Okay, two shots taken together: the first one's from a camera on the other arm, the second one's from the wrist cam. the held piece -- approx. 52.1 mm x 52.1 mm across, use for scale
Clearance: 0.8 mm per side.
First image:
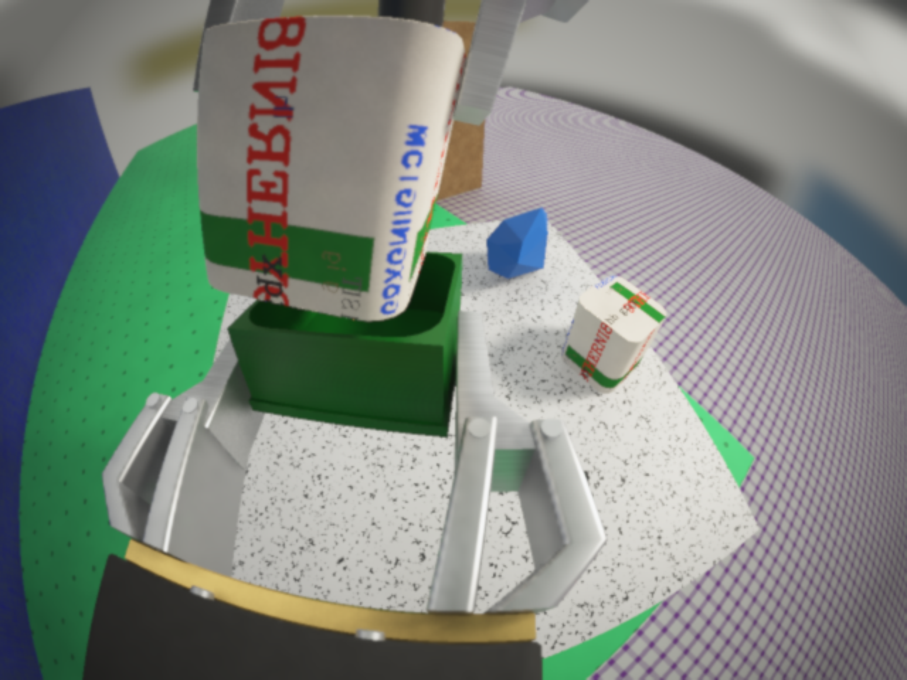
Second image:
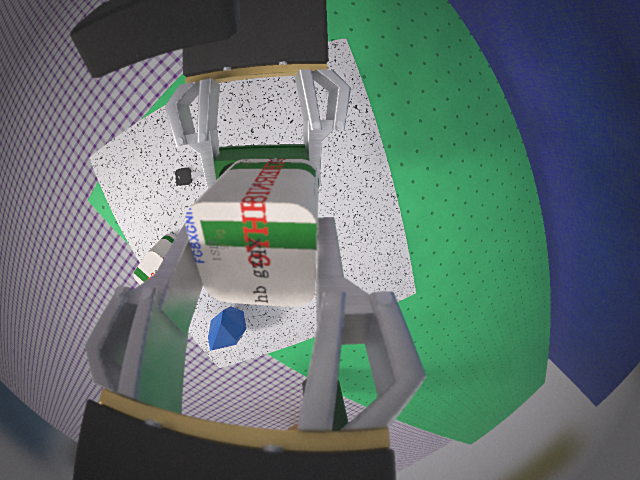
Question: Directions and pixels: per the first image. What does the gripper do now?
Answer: Tilt the held piece's rear end 9 degrees left and 6 degrees to the far side, pivoting on its leading end. Shift the held piece 8.5 mm right and 2.0 mm to the far side. Then guide it straight in.
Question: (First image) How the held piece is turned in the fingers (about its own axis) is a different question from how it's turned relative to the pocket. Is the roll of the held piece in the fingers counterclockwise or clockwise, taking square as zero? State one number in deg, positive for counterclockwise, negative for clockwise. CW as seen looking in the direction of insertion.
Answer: -4
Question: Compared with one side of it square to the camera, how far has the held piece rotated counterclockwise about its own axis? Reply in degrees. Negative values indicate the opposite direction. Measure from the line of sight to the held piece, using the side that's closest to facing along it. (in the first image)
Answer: -20
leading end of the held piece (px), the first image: x=325, y=255
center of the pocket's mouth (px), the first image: x=358, y=282
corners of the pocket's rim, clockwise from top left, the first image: x=233, y=325, x=315, y=250, x=458, y=254, x=437, y=341
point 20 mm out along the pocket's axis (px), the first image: x=352, y=216
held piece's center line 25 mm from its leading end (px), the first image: x=331, y=165
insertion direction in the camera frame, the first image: [-0.03, 0.83, 0.56]
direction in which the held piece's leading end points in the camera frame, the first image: [-0.21, 0.78, 0.59]
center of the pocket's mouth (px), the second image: x=262, y=201
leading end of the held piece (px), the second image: x=274, y=201
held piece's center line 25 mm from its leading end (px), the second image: x=266, y=222
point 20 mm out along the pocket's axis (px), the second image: x=262, y=217
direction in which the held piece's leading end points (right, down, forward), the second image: [0.01, -0.55, 0.84]
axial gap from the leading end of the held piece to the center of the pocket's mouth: 10.5 mm
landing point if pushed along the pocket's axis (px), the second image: x=273, y=193
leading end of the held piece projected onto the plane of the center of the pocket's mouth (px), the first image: x=330, y=289
